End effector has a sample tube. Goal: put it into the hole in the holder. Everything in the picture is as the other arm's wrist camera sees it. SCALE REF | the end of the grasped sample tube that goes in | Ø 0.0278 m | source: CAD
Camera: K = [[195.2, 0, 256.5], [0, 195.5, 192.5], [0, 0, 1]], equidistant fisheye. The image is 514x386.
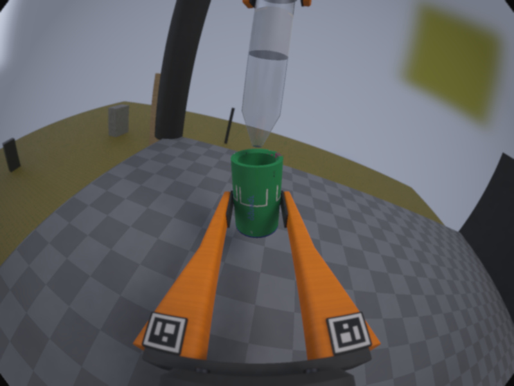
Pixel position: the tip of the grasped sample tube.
(256,146)
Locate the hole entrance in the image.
(256,156)
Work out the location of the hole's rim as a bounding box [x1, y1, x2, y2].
[237, 150, 276, 164]
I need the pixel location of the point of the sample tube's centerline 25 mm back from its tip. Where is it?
(261,112)
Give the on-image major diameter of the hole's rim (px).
39 px
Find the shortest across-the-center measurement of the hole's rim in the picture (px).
14 px
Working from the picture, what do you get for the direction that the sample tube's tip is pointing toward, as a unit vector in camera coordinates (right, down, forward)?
[-0.12, 0.89, 0.44]
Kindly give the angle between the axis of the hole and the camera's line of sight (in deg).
69 degrees
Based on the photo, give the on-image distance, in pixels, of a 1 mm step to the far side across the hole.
0.5
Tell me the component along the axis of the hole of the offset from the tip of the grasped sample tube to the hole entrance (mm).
7 mm
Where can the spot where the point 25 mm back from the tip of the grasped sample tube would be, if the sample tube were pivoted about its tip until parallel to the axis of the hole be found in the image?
(257,112)
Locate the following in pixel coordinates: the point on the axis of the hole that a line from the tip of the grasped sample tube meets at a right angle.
(256,147)
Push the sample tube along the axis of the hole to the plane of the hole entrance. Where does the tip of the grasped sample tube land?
(256,155)
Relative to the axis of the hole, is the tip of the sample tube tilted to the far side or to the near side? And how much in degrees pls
Near side, 5 degrees
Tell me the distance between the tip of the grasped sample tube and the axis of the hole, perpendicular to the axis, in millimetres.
2 mm
